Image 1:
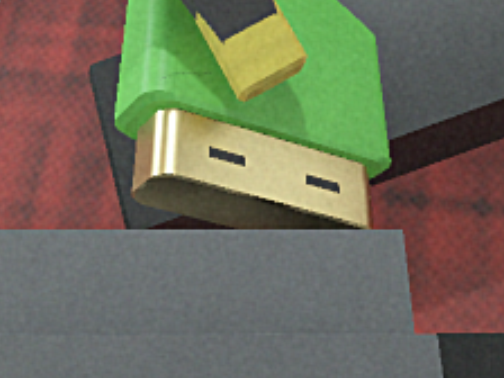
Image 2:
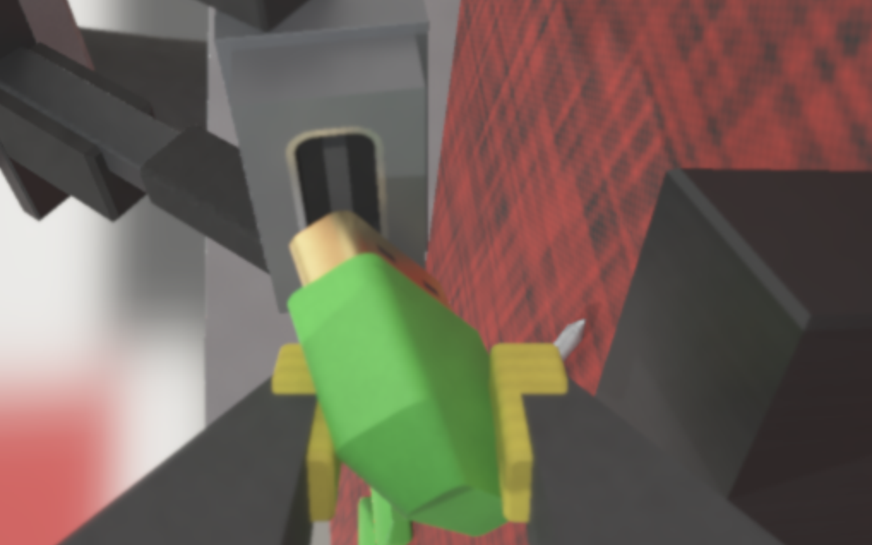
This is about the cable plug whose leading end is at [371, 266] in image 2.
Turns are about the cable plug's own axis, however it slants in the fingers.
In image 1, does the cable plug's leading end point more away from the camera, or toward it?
Toward
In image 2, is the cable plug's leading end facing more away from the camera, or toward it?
Away
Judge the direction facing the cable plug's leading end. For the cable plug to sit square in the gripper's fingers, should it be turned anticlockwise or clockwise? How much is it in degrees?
27.5° anticlockwise
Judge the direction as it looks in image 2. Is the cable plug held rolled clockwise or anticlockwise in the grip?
Anticlockwise
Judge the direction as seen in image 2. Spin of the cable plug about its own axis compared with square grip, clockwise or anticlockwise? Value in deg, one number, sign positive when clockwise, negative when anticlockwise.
-27.5
